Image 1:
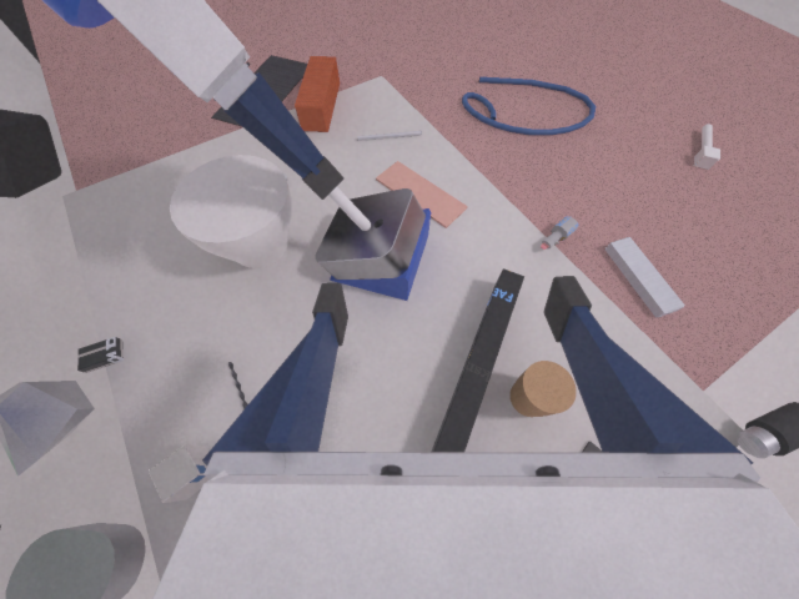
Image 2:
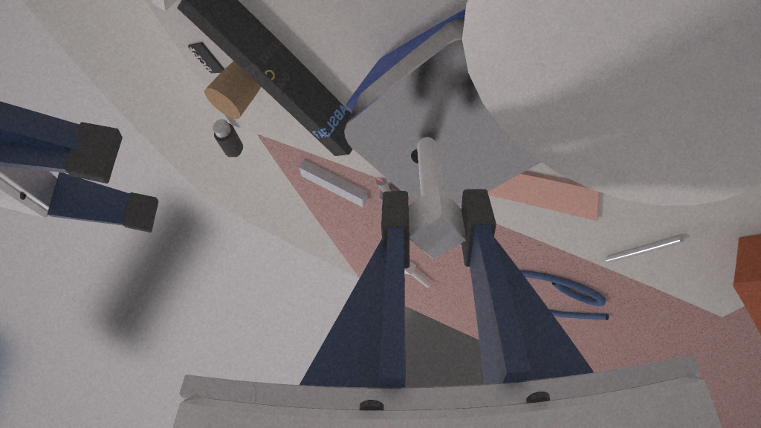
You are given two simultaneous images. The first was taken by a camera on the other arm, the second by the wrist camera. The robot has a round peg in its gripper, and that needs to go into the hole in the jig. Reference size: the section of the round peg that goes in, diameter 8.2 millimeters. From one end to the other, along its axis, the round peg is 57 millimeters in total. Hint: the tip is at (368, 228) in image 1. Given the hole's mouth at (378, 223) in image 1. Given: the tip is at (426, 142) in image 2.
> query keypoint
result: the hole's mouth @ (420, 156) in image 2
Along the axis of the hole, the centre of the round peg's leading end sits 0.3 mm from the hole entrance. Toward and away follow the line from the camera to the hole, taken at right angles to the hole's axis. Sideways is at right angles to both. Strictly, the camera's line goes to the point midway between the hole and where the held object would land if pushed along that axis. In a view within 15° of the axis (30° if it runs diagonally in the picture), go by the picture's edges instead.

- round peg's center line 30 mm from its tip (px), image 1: (340, 199)
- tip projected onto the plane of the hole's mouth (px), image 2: (426, 141)
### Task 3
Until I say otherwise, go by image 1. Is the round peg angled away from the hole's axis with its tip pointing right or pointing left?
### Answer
right
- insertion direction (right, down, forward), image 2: [0.16, -0.70, 0.69]
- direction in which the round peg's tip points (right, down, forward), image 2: [0.03, -0.65, 0.76]
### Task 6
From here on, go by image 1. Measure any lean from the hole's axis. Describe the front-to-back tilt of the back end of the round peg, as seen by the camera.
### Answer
Leaning away from the camera
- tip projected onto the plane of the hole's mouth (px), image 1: (368, 229)
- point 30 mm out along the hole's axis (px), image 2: (413, 204)
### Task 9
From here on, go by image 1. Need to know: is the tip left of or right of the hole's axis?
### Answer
left
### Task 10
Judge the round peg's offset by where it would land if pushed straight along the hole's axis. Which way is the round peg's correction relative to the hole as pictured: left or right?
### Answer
Right
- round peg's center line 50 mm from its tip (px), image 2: (435, 222)
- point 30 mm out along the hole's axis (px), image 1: (355, 193)
